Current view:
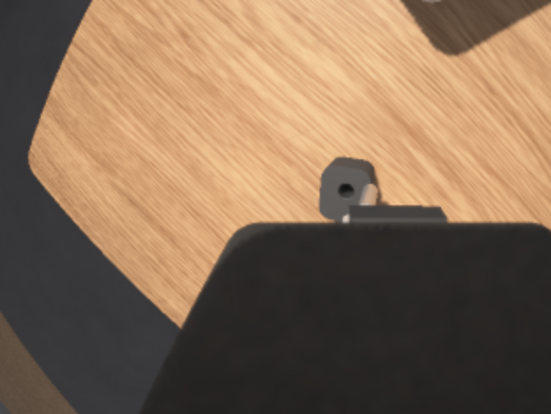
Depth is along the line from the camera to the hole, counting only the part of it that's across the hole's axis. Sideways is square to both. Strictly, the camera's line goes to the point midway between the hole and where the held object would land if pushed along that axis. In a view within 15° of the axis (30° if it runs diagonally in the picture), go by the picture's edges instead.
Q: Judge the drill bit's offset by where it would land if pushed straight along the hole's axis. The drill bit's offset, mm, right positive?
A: 11.7 mm
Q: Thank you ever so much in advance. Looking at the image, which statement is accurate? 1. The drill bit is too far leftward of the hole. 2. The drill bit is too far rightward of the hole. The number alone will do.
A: 2
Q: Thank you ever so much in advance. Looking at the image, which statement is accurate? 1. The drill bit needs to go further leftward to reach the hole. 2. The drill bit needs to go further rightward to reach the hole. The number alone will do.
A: 1
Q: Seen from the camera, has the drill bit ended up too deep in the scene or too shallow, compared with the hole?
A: Too shallow
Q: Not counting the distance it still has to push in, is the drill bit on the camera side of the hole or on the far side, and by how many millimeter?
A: On the camera side, 8.0 mm.
